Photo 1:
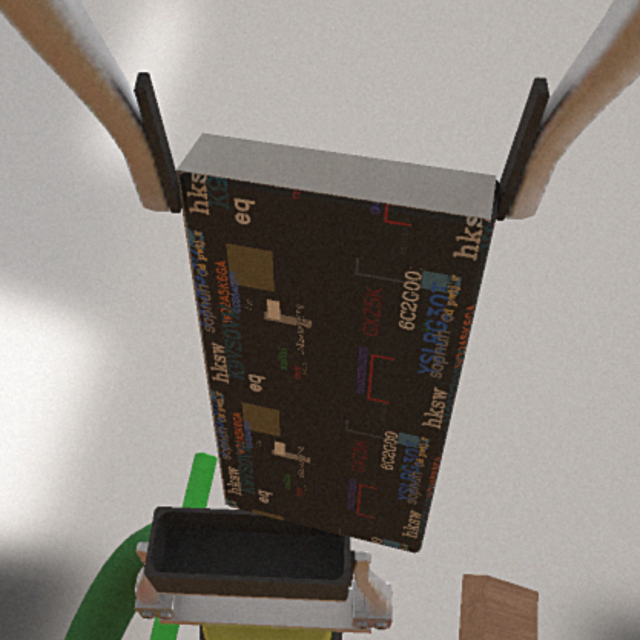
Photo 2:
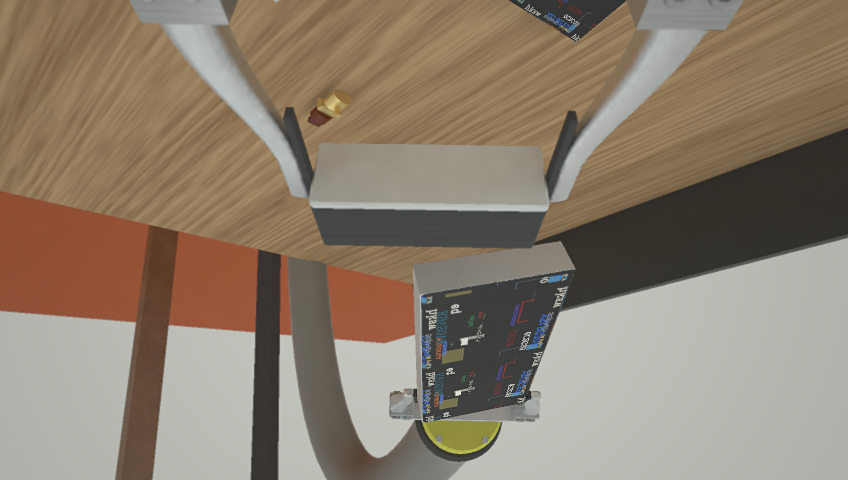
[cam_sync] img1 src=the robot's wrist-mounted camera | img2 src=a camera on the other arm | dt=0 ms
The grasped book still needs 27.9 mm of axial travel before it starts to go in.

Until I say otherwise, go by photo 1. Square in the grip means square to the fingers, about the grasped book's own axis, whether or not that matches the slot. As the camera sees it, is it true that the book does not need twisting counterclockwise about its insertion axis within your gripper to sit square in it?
No

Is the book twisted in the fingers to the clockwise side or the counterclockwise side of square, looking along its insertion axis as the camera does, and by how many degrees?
the clockwise side, 12 degrees

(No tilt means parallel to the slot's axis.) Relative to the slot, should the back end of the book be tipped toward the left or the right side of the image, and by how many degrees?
Toward the left side, 2 degrees

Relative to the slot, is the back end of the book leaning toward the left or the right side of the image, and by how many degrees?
Toward the right side, 2 degrees

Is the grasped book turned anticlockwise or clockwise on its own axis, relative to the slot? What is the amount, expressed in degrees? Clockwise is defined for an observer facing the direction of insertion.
Clockwise, 12°

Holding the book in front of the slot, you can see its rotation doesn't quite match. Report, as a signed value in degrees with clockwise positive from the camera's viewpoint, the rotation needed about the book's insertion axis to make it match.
-12 degrees

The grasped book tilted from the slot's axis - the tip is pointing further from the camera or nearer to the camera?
Nearer

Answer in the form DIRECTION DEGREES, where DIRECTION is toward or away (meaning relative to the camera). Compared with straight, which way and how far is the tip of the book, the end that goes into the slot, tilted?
toward 10
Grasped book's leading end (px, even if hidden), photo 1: [325, 507]
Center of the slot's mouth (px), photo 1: [249, 544]
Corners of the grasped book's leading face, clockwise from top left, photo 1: [241, 466], [425, 510], [418, 553], [226, 504]
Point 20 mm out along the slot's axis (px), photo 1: [244, 525]
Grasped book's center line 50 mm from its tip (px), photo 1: [329, 413]
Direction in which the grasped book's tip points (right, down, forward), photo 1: [0.00, 0.74, 0.68]
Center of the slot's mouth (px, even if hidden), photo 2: [428, 216]
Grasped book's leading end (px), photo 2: [494, 266]
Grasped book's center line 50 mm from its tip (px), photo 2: [483, 331]
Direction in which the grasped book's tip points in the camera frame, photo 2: [-0.01, -0.67, -0.74]
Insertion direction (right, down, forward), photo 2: [0.00, -0.53, -0.85]
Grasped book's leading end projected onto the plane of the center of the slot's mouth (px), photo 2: [505, 228]
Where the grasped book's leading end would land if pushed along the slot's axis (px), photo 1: [325, 535]
